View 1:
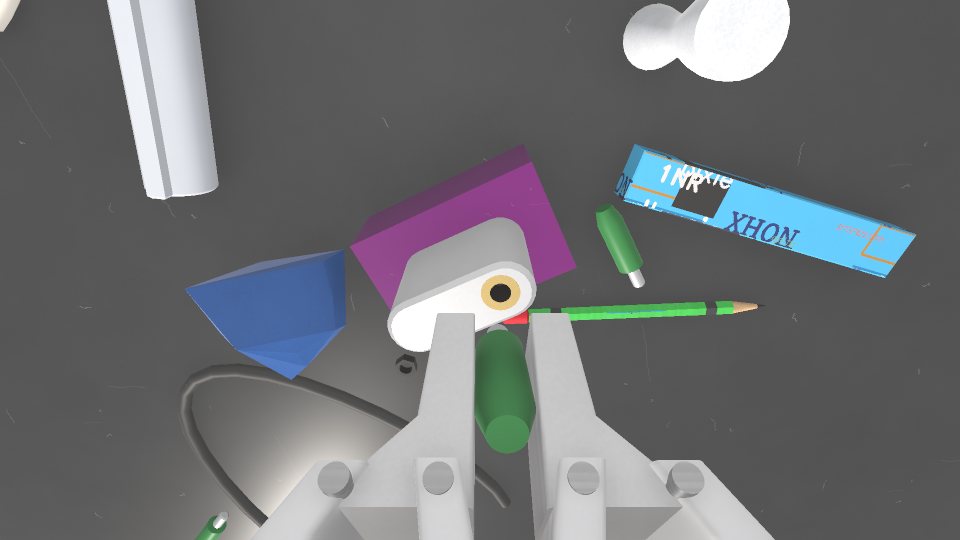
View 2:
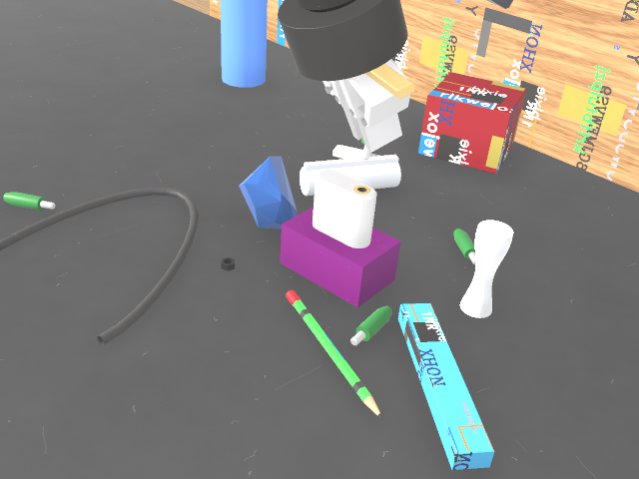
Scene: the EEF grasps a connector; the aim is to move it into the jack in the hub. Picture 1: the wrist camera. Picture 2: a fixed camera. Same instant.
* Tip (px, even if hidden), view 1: (497, 333)
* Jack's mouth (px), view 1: (500, 292)
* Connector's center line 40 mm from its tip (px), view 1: (506, 426)
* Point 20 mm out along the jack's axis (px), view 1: (503, 329)
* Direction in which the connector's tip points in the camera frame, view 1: [0.00, -0.26, 0.97]
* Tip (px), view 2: (365, 158)
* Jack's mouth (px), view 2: (362, 189)
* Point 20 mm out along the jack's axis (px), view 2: (365, 163)
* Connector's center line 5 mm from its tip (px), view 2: (367, 151)
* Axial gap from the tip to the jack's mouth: 22.4 mm
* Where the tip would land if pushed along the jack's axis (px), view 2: (361, 188)
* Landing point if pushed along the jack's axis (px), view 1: (494, 291)

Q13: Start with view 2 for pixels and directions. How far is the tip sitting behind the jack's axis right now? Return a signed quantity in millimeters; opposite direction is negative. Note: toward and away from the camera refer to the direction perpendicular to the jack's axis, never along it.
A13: 1.7

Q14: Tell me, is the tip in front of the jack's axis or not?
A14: No

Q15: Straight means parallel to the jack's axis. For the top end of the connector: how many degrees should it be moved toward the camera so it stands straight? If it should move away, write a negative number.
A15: +5°

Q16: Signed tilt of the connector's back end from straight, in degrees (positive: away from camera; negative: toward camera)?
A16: +5°

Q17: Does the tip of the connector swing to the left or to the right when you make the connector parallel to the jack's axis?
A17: Right

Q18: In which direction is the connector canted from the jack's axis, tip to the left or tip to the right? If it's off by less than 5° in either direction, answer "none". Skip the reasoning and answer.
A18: Left
